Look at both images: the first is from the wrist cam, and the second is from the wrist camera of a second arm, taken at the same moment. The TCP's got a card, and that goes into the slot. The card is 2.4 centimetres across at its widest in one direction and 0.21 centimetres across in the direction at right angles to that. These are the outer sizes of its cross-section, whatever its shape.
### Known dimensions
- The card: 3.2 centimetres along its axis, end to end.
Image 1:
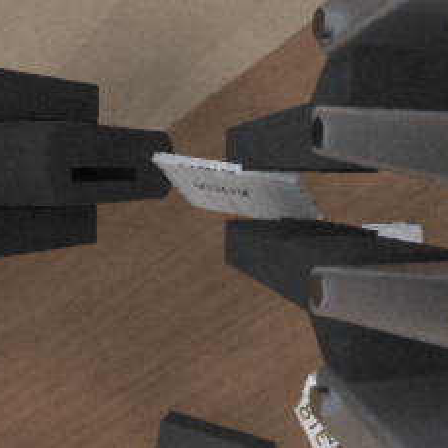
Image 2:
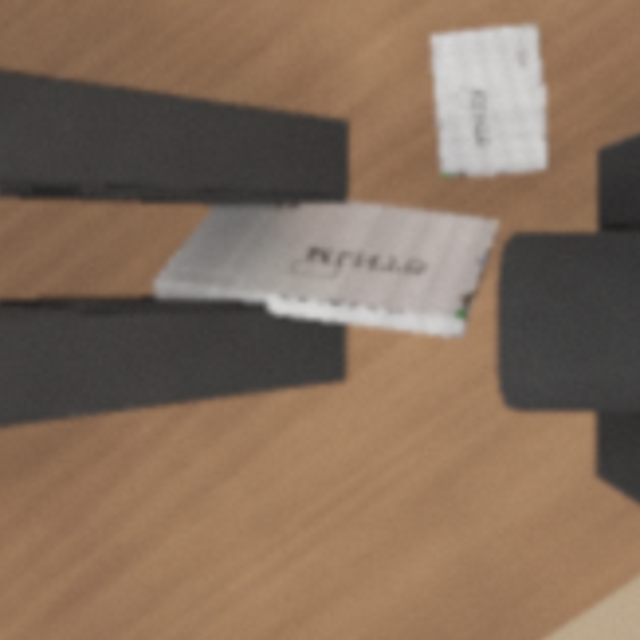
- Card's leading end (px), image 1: [175, 181]
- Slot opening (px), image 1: [107, 174]
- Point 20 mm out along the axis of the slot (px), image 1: [197, 175]
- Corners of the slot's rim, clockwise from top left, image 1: [72, 166], [137, 166], [137, 180], [72, 183]
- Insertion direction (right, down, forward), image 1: [-0.94, 0.00, 0.33]
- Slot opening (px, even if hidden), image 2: [530, 293]
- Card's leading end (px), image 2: [481, 275]
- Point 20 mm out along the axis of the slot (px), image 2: [332, 291]
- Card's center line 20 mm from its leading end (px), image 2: [302, 251]
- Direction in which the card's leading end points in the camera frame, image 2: [0.99, 0.13, 0.01]
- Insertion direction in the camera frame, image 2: [1.00, 0.01, -0.06]
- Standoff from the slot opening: 7.7 mm
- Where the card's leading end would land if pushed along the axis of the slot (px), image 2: [551, 275]
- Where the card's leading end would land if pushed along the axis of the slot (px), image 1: [144, 180]
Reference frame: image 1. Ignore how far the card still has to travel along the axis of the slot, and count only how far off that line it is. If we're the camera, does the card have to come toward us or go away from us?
toward us
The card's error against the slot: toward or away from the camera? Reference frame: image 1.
Away
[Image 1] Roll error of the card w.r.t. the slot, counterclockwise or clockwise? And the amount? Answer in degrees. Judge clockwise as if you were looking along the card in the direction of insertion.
26 degrees clockwise
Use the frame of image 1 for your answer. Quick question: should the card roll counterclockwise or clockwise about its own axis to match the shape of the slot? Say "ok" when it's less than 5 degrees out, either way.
Counterclockwise
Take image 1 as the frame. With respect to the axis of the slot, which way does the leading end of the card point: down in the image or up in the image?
Up
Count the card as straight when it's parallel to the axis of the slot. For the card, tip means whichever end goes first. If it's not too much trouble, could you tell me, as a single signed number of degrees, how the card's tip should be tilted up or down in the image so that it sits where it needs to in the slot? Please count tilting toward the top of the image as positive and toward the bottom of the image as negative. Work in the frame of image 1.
-7°
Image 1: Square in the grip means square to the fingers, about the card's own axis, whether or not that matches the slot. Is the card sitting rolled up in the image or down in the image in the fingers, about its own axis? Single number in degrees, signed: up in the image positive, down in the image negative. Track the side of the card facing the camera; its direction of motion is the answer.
27
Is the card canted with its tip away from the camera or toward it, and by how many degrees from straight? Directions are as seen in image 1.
Tip away from the camera, 4°
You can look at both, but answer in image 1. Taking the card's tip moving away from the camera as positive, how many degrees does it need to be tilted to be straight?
-4°
